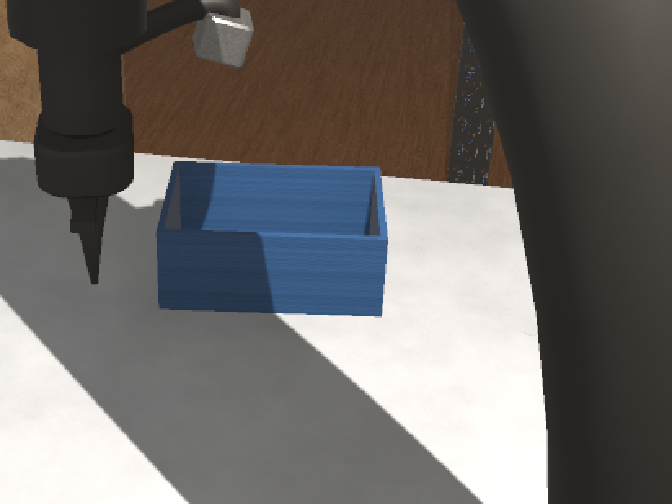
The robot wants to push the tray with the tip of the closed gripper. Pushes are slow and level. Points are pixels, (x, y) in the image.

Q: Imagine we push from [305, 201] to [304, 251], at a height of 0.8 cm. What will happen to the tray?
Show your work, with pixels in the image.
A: In the image, it goes mostly down.
The center of mass is at [273, 244]. Projected to the push's height, it's at [272, 260].
The push's line passes right of the center of mass.
Pushing down, right of the center of mass, turns it clockwise.
Answer: It slides, and turns clockwise by about 15° (seen from above).
